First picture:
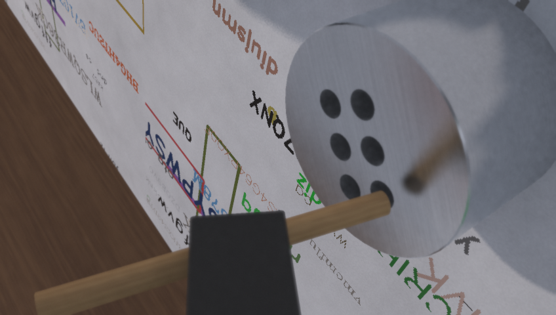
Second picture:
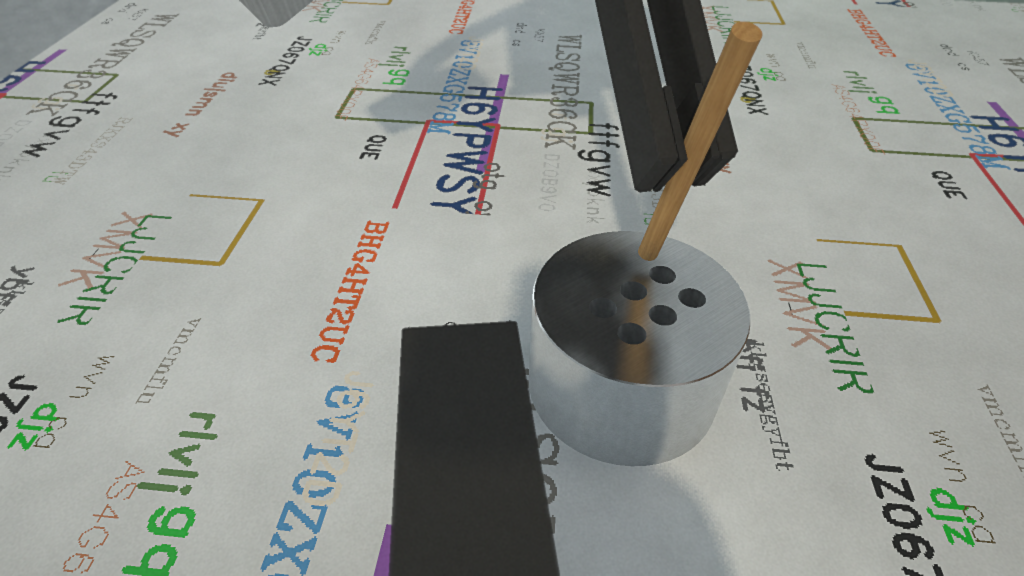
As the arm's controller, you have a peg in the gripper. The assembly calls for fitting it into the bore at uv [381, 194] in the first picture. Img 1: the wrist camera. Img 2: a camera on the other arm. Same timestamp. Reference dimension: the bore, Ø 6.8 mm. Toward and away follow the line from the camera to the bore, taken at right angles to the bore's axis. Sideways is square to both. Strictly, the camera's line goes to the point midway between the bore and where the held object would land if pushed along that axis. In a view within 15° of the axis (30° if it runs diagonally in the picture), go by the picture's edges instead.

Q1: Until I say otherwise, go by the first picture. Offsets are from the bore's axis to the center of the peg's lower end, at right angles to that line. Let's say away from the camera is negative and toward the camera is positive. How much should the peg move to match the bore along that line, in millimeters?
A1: -5.0 mm

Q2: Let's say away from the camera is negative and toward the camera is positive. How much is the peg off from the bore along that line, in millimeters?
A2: +5.0 mm

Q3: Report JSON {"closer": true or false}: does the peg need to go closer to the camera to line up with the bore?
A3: {"closer": false}

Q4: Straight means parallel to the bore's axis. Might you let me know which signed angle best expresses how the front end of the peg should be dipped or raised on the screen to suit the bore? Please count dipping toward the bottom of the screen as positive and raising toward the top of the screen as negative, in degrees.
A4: -12.5°

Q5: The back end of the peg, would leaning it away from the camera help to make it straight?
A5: No

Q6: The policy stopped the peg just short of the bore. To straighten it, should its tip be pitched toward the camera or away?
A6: Its tip should be pitched away from the camera.

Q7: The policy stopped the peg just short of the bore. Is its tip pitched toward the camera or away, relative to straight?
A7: Its tip is pitched toward the camera.
